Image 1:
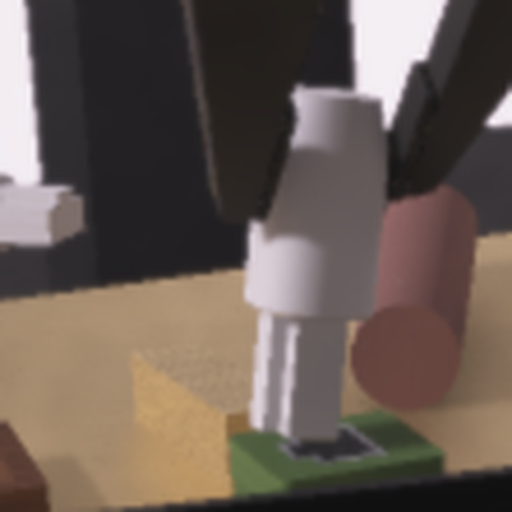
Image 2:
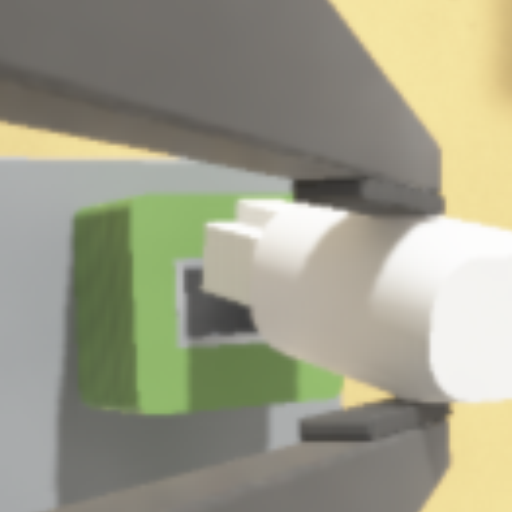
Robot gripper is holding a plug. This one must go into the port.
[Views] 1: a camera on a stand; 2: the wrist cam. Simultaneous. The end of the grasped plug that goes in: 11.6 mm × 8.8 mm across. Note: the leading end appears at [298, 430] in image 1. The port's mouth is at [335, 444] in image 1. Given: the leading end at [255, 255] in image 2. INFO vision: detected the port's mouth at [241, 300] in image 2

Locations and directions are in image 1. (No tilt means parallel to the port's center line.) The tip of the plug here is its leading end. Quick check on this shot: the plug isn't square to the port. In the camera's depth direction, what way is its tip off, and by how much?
Toward the camera, 7°
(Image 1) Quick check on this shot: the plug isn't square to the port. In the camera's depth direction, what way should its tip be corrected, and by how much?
Away from the camera, 7°
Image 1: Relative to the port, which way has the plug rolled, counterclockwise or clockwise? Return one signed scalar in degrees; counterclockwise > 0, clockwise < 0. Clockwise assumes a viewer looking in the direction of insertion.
-1
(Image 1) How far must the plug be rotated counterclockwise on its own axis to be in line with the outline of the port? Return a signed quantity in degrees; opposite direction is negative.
1
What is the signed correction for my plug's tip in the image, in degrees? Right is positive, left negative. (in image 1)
9°
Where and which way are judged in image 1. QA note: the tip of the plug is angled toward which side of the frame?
Left
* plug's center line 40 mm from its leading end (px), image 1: [326, 108]
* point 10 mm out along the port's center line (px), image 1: [329, 367]
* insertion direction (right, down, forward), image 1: [0.09, 0.96, 0.27]
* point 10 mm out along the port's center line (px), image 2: [283, 298]
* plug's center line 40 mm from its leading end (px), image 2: [489, 323]
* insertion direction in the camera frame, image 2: [-0.58, 0.04, 0.81]
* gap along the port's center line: 2.3 mm
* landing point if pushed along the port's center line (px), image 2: [246, 256]
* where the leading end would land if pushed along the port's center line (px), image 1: [299, 448]
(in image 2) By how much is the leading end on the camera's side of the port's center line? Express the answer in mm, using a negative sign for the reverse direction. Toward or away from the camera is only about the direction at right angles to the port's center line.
-0.9
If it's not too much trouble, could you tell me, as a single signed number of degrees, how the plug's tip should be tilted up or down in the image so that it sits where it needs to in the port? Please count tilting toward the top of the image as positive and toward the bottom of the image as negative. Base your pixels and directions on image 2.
-11°
